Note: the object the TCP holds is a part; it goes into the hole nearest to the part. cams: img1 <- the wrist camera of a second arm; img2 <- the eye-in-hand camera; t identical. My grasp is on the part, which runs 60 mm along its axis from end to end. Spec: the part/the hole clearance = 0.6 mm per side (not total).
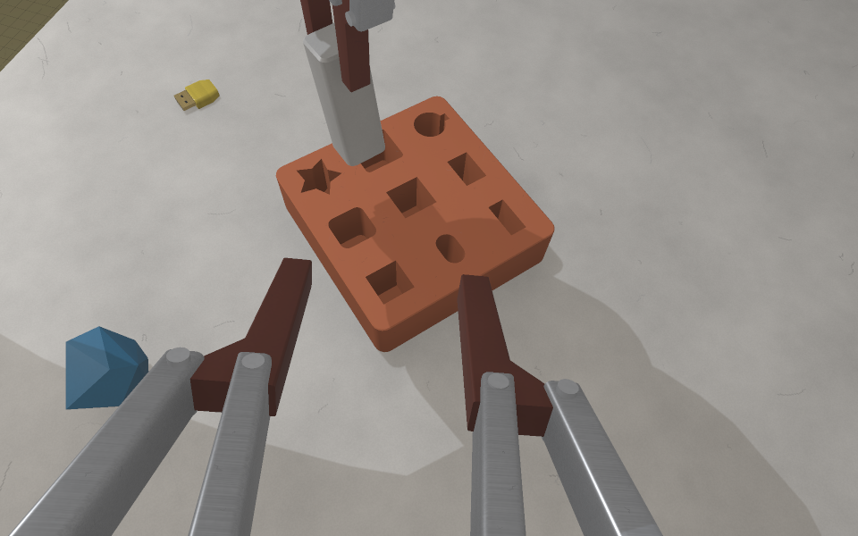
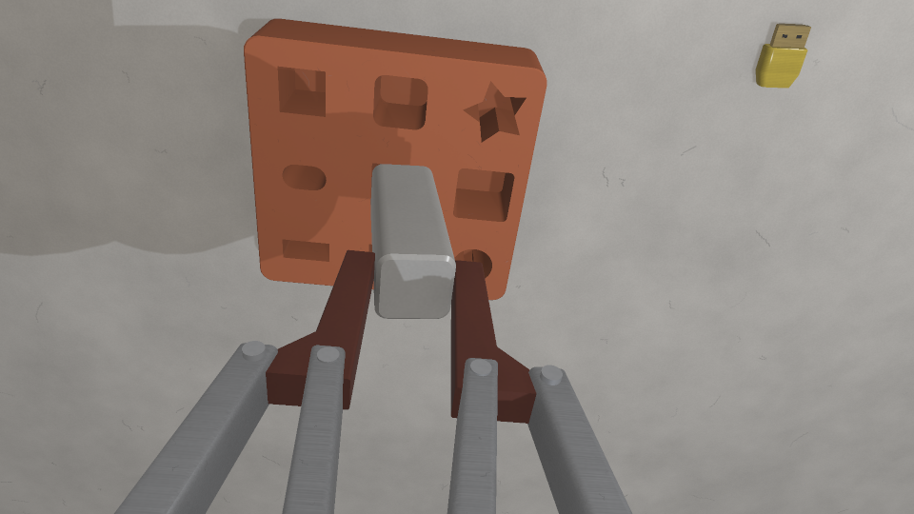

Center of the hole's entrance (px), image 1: [352, 227]
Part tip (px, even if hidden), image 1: [359, 147]
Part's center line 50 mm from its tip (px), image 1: [338, 60]
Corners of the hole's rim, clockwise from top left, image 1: [325, 222], [359, 204], [379, 232], [344, 250]
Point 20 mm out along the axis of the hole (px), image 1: [349, 207]
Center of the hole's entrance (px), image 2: [400, 103]
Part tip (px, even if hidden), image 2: [401, 191]
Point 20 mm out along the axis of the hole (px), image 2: [396, 120]
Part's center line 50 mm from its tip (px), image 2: [412, 269]
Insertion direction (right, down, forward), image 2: [-0.01, -0.55, 0.84]
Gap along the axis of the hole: 54.9 mm
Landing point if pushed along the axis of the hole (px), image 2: [410, 131]
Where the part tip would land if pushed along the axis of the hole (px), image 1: [366, 211]

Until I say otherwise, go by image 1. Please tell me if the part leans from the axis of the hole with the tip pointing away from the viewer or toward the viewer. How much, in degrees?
Toward, 5.8 degrees

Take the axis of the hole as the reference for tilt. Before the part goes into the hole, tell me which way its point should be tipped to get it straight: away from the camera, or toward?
Away

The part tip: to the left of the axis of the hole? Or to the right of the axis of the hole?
Right

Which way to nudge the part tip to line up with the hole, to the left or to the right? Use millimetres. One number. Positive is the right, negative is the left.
-8.9

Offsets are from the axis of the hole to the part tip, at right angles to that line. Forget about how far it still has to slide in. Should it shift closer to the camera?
Yes

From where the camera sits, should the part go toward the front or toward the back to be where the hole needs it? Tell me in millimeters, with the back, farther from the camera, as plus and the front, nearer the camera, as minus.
-9.4 mm

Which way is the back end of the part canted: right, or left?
It's canted left.

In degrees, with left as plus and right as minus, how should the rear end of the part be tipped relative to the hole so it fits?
-5.1°
